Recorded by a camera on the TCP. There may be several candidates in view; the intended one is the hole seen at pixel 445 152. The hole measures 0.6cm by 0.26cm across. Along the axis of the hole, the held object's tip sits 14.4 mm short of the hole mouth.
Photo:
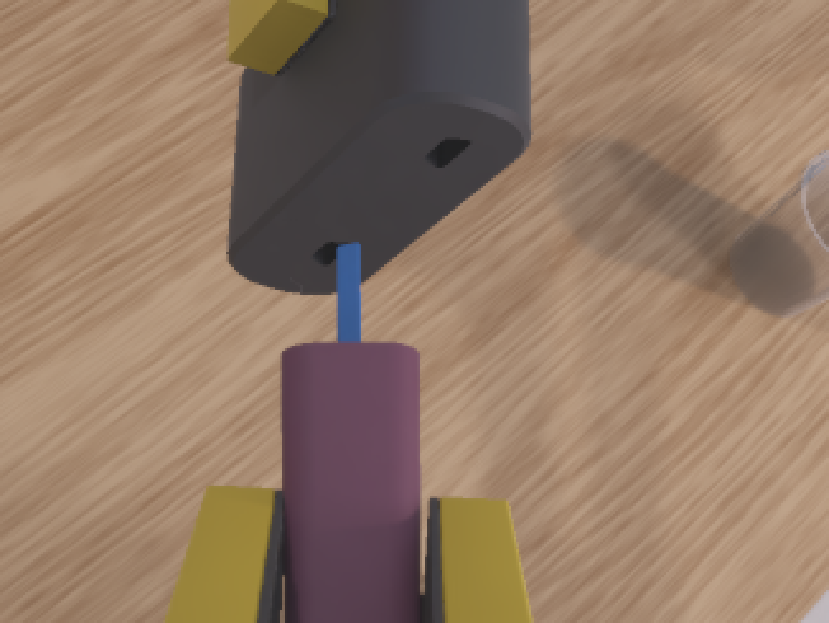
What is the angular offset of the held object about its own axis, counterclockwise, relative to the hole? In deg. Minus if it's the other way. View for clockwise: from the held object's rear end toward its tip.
+27

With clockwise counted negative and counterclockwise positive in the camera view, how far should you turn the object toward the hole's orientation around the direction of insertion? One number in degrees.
-27°

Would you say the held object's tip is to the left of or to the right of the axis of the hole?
Left

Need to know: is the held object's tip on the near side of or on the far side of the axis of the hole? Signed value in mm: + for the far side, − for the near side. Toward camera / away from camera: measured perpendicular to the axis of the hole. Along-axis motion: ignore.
-6.5

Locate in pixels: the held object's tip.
x=348, y=255

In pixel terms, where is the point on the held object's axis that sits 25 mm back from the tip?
x=351, y=538

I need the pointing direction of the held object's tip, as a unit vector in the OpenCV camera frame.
[-0.02, -0.88, 0.48]

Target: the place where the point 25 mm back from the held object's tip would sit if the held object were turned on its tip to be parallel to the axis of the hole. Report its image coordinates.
x=337, y=537

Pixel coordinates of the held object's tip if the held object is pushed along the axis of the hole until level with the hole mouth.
x=353, y=113

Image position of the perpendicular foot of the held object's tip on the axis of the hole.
x=444, y=290
